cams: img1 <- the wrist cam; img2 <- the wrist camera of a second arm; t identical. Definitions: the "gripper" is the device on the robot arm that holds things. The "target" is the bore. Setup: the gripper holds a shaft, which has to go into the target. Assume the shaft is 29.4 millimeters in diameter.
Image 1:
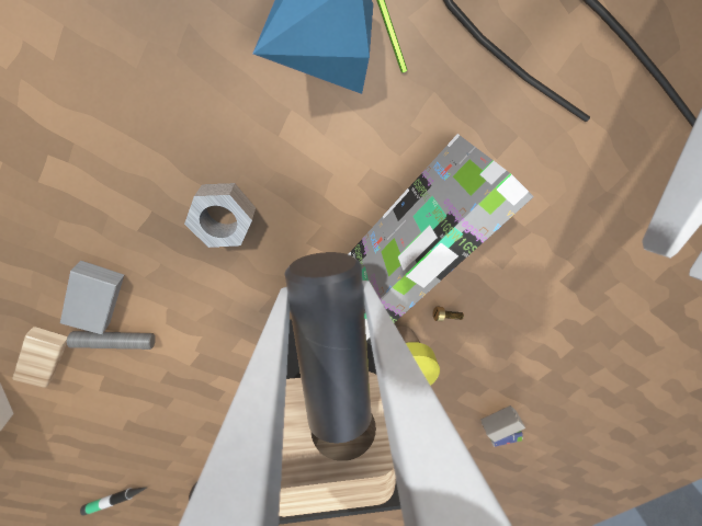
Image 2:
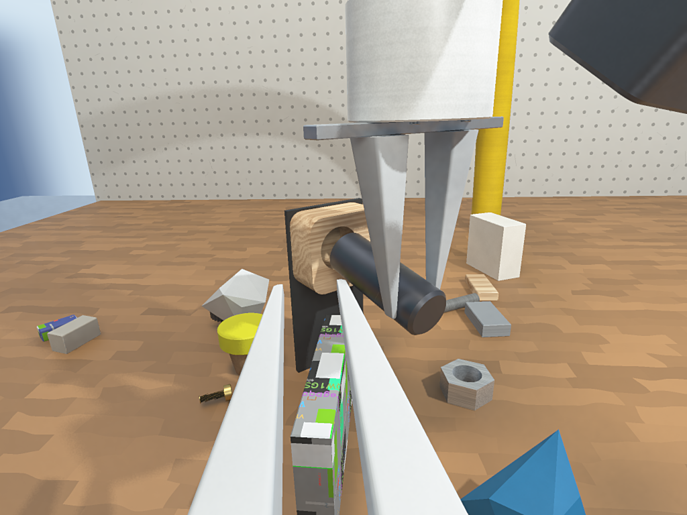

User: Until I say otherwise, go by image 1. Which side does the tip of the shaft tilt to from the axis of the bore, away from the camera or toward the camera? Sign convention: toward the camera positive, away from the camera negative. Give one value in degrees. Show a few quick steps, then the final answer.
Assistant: If it were straight, the shaft would be seen about 31° from end-on
It's seen about 44° from end-on
Its back end leans 44 - 31 = 13° away from the camera, so its tip points toward the camera
Final answer: 13

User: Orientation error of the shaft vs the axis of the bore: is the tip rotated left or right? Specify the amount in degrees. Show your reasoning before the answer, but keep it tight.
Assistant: Tip at [340, 419]
50 mm back along its center line: [329, 327]
If it were straight, that would be at [333, 345]
The difference has a component of 2.7 px left
At about 2.52 px/mm, that's 2.7 / 2.52 = 1.1 mm
Its back end leans asin(1.1 / 50) = 1° that way, so its tip points right
Final answer: 1° right

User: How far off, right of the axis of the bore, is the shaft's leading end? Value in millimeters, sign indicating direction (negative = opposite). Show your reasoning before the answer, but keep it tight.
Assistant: Tip at [340, 419], bore at [343, 427]
Gap along the axis ≈ 5.4 mm
Pushed straight in, it lands at [340, 425]
Its miss has a component of 2.6 px left
Scale that way ≈ 2.12 px/mm
Offset = 2.6 / 2.12 = 1.2 mm
Final answer: -1.2
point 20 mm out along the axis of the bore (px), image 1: [341, 402]
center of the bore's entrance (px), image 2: [339, 248]
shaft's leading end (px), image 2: [345, 251]
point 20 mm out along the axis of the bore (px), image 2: [357, 255]
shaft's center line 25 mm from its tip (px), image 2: [369, 268]
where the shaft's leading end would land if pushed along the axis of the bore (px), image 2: [341, 249]

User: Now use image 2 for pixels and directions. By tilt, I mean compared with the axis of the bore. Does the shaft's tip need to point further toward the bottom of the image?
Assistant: Yes

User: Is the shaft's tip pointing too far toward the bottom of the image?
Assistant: No

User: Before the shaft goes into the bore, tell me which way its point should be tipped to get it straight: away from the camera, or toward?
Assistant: Away
